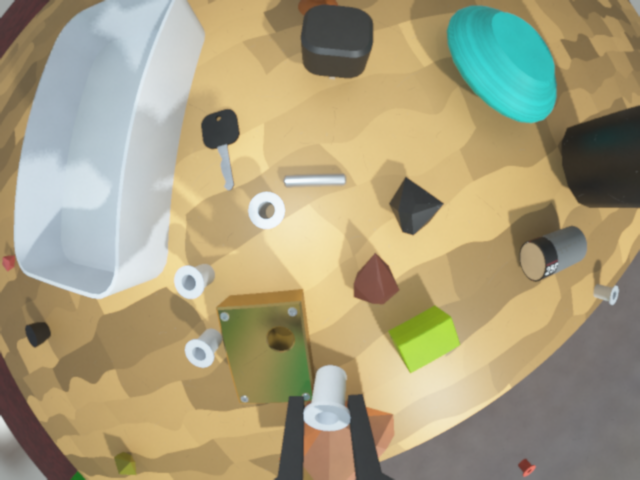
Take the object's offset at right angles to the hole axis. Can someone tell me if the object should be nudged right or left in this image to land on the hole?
It should be nudged left.

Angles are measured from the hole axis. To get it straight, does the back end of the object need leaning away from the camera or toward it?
Toward the camera

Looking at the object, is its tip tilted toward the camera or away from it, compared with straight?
toward

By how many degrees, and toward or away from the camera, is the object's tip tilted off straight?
14 degrees, toward the camera.

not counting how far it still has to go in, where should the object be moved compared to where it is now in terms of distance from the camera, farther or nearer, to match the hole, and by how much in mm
nearer, 5.3 mm

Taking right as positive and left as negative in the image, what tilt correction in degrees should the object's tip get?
-6°

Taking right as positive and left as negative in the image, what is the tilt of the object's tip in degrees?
6°
